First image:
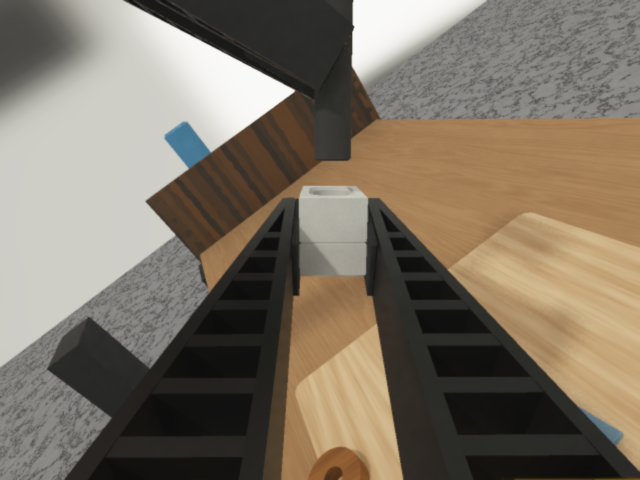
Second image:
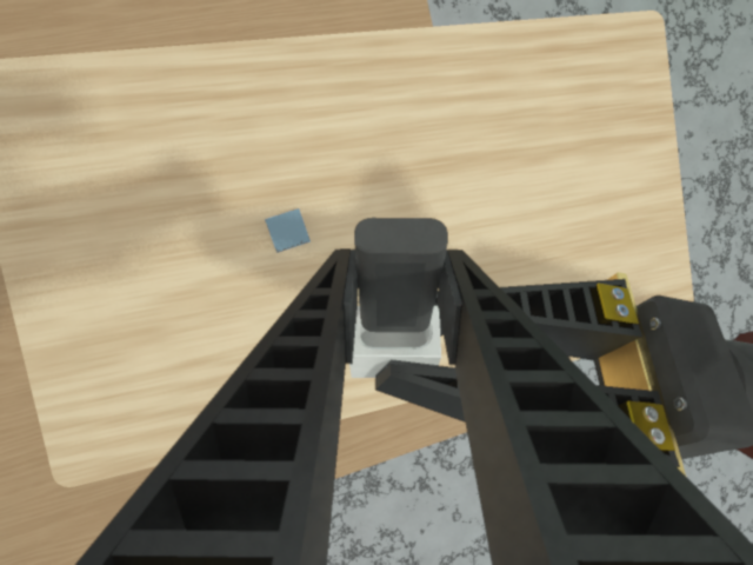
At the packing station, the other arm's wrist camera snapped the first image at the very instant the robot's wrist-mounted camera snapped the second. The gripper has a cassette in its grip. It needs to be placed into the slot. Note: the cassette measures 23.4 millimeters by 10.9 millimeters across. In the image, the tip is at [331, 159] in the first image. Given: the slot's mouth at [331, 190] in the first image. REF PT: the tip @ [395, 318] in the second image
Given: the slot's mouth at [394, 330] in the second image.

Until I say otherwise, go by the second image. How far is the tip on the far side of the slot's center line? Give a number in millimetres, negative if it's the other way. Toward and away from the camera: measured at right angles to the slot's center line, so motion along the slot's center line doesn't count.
0.0
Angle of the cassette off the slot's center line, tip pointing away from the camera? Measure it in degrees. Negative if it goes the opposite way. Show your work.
If it were straight, the cassette would be seen about 26° from end-on
It's seen about 26° from end-on
Its rear end leans 26 - 26 = 0°
=> 0
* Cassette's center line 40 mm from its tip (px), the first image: [332, 21]
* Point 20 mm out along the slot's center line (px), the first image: [331, 126]
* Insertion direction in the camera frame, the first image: [0.00, 0.97, 0.23]
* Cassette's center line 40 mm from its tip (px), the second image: [399, 252]
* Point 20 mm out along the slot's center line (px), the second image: [396, 304]
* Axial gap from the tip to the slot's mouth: 9.8 mm
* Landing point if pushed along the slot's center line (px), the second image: [394, 330]
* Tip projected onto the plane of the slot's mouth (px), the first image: [331, 190]
